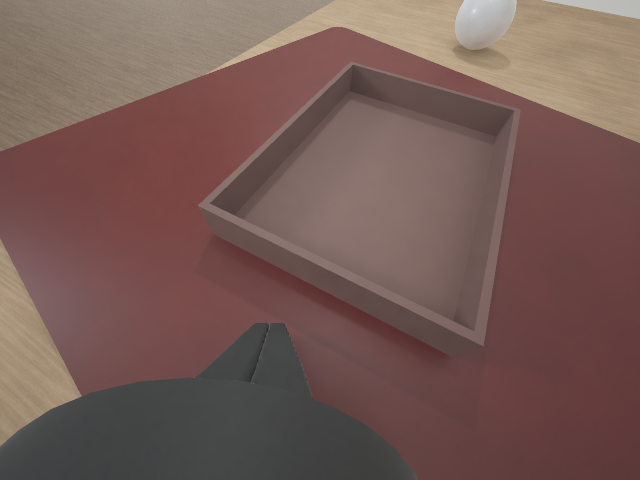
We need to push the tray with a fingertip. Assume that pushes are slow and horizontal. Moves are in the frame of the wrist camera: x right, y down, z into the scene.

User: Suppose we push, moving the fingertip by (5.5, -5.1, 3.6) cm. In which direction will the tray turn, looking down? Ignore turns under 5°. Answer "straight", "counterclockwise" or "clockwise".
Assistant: counterclockwise

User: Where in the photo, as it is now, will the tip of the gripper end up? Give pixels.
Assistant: (376, 222)
